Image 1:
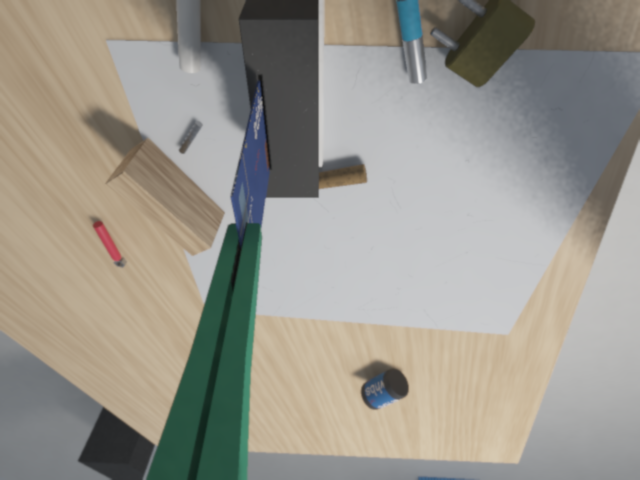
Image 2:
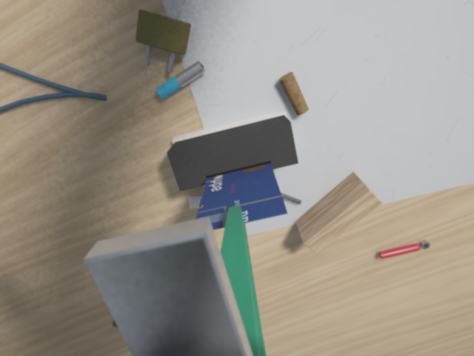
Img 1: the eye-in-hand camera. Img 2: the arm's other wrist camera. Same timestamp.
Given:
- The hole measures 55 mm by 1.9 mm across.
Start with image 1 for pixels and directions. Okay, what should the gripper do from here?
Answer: It's lined up and straight, so push it straight in.

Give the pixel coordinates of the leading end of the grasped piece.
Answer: [264, 130]

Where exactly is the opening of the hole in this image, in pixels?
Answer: [264, 126]

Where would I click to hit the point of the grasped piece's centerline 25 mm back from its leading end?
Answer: [259, 158]

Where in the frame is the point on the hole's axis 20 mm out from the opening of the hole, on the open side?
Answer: [261, 147]

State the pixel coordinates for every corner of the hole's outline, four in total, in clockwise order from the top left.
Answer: [257, 75], [261, 75], [271, 168], [267, 168]

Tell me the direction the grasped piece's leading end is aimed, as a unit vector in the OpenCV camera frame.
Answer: [0.00, -0.72, 0.70]

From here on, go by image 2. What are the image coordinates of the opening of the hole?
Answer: [237, 170]

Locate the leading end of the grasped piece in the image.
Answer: [238, 171]

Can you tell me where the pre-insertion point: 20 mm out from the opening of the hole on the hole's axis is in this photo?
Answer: [238, 178]

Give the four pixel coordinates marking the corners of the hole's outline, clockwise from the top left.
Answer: [206, 176], [269, 161], [270, 163], [206, 178]

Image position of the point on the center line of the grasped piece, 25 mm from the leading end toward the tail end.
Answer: [238, 183]

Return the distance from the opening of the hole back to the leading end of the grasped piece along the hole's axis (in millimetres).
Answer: 3.7

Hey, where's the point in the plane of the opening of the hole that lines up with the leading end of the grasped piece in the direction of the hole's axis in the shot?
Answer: [238, 170]

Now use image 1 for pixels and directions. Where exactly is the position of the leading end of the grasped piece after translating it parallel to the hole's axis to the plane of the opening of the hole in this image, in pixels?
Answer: [264, 126]
